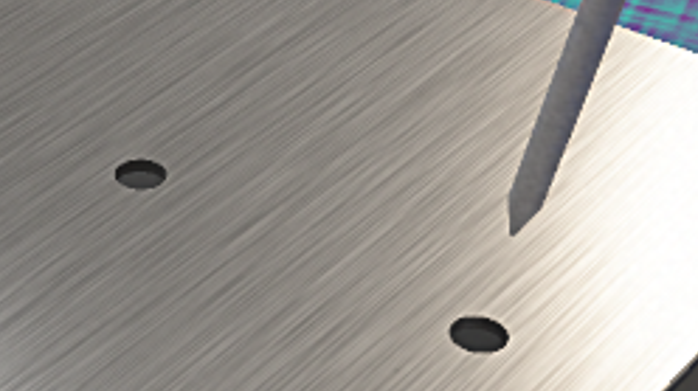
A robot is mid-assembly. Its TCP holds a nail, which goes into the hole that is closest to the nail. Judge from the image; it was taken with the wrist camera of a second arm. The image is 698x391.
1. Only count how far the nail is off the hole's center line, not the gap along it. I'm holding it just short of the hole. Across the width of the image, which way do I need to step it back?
To the left.
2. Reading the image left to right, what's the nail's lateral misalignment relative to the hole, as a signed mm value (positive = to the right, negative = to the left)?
+1.6 mm
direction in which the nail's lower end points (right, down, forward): [-0.01, 0.54, 0.84]
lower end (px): (512, 234)
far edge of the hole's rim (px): (482, 316)
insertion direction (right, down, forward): [0.03, 0.74, 0.67]
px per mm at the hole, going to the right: 8.8
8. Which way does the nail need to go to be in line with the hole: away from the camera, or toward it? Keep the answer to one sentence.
It needs to go toward the camera.
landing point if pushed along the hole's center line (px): (496, 318)
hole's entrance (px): (478, 334)
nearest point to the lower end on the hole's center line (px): (494, 249)
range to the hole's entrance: 22.1 cm
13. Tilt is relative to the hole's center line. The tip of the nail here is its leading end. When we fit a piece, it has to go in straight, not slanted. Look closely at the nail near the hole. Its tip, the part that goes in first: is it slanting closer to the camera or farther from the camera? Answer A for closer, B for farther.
B
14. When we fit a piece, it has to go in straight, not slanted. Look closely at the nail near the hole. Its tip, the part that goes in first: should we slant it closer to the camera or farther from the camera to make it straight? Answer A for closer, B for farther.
A
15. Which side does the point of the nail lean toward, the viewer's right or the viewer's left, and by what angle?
The viewer's left, 7°
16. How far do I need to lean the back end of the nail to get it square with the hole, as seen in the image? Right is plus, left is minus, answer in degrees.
-7°
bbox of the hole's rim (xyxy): [448, 315, 508, 353]
